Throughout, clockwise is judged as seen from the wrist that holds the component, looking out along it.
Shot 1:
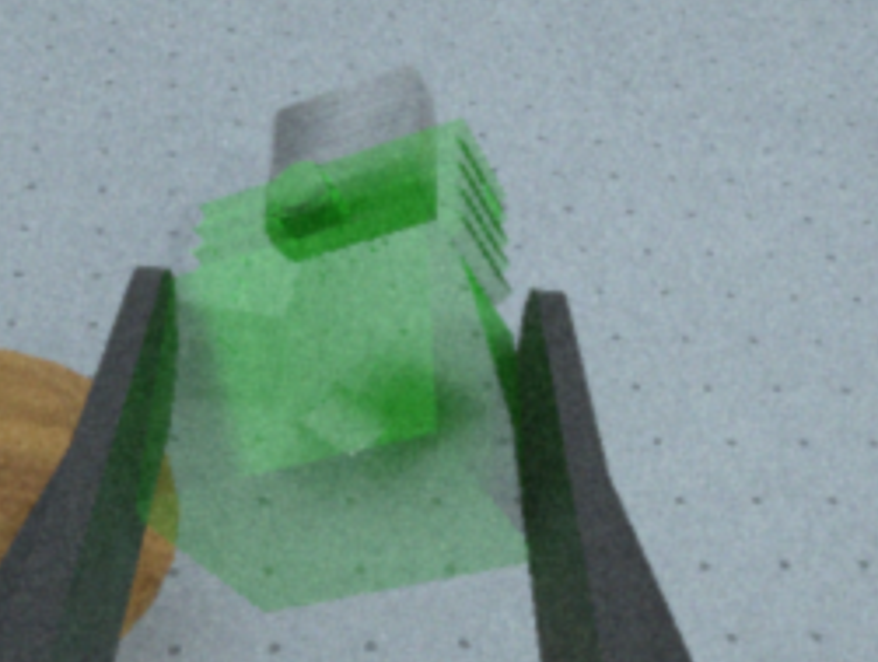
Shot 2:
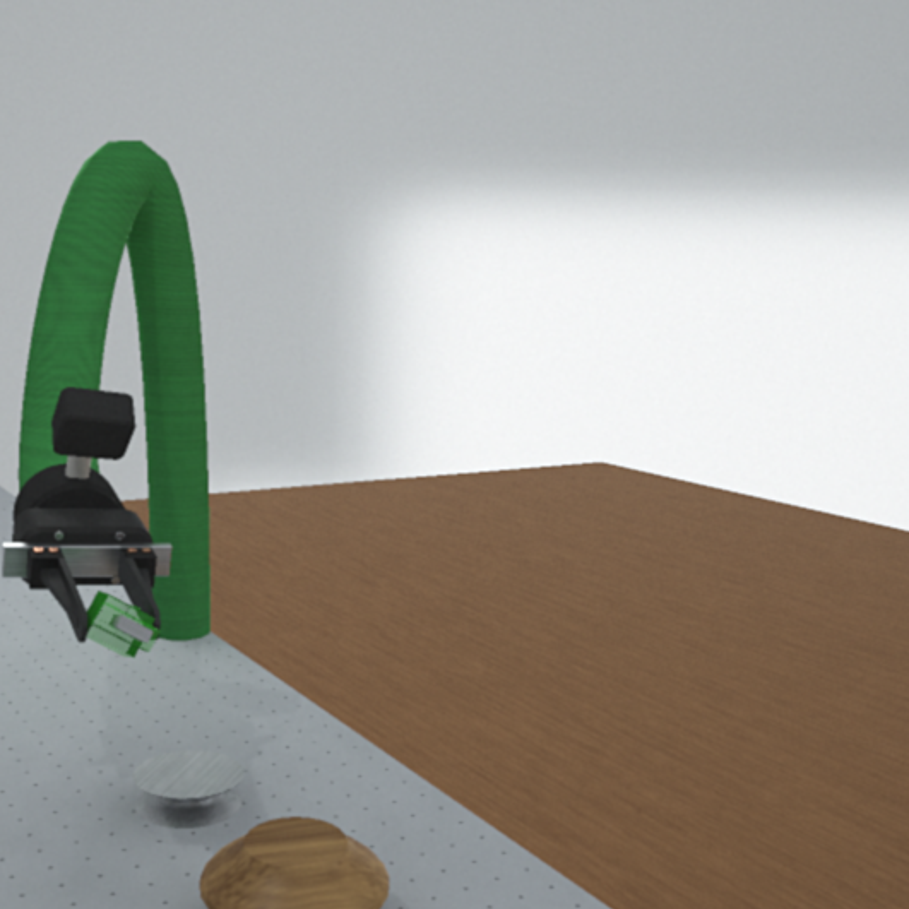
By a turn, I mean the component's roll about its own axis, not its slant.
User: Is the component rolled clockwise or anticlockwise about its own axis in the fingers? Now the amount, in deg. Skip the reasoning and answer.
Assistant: 29° anticlockwise
